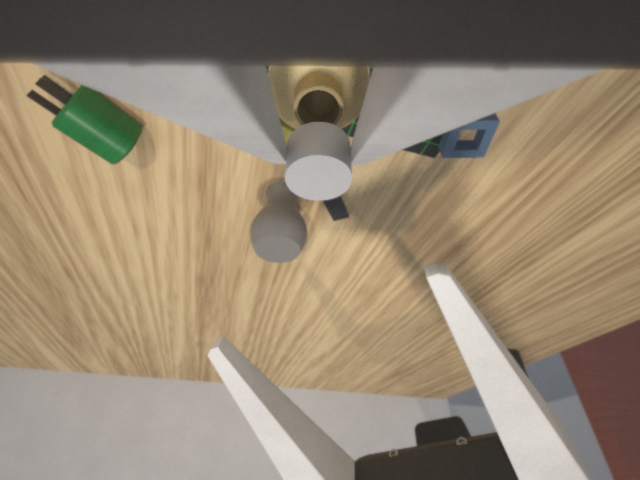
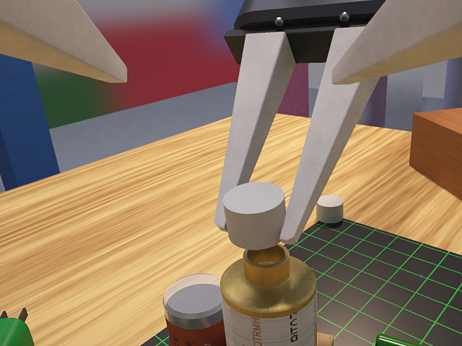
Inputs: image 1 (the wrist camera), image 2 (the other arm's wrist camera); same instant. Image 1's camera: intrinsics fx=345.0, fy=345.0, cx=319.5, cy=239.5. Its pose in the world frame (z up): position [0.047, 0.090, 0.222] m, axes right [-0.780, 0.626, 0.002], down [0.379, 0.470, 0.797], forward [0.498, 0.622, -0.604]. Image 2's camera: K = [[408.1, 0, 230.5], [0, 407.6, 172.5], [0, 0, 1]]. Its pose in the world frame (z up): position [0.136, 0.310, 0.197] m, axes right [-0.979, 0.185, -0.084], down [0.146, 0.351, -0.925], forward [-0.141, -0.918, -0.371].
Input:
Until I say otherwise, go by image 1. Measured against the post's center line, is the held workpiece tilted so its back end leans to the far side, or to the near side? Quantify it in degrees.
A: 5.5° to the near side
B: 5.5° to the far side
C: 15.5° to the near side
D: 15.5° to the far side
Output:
B

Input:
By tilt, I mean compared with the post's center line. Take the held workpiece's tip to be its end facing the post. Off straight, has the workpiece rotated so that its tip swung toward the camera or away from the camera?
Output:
Toward the camera
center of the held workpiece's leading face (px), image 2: (257, 231)
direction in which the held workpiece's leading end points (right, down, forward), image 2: [0.13, 0.89, 0.44]
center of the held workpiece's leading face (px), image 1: (318, 146)

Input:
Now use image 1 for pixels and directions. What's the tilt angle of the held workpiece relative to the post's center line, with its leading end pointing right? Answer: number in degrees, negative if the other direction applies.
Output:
0.3
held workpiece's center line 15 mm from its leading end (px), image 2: (254, 202)
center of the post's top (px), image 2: (265, 253)
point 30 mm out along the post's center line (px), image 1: (318, 156)
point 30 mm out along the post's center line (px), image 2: (262, 194)
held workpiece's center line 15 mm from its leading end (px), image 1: (318, 174)
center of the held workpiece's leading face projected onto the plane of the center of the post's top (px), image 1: (318, 124)
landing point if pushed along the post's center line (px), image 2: (259, 261)
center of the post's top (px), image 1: (318, 109)

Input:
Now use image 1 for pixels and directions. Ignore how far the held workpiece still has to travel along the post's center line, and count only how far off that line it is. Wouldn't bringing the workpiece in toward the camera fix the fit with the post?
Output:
Yes

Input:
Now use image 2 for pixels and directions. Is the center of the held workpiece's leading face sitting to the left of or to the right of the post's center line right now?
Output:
left
